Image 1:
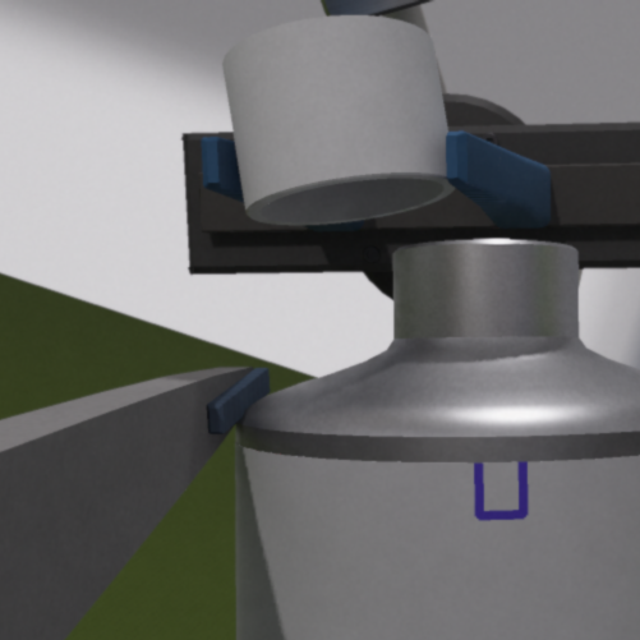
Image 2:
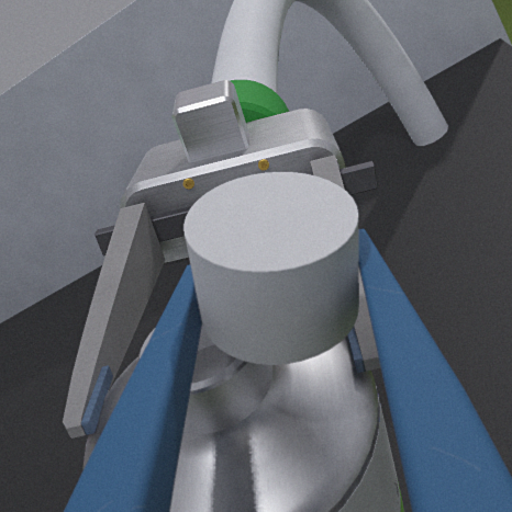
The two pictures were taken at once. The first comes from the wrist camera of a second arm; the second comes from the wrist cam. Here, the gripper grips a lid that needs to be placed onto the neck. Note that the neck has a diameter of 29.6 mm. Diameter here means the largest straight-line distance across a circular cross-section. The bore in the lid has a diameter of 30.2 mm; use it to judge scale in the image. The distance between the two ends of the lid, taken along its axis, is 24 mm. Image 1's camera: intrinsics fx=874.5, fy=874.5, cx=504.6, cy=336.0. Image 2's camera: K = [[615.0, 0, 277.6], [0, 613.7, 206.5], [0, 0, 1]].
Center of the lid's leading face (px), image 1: [353, 202]
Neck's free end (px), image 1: [485, 250]
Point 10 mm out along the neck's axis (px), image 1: [485, 188]
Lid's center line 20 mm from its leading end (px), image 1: [334, 83]
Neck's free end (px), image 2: [197, 342]
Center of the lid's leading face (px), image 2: [280, 305]
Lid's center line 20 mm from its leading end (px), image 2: [272, 232]
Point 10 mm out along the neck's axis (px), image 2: [184, 312]
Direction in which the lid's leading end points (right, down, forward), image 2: [0.08, 0.83, 0.55]
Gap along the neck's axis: 8.6 mm
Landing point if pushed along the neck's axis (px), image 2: [288, 333]
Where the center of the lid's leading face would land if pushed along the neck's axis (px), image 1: [354, 254]
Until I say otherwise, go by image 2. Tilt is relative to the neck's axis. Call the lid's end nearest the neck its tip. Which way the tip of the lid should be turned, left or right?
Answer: It should be turned to the right.
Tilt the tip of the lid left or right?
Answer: Right
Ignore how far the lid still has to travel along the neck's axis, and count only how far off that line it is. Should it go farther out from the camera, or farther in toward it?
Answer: Farther out from the camera, 8.6 mm.
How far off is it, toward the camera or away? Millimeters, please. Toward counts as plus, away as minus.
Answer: +8.6 mm
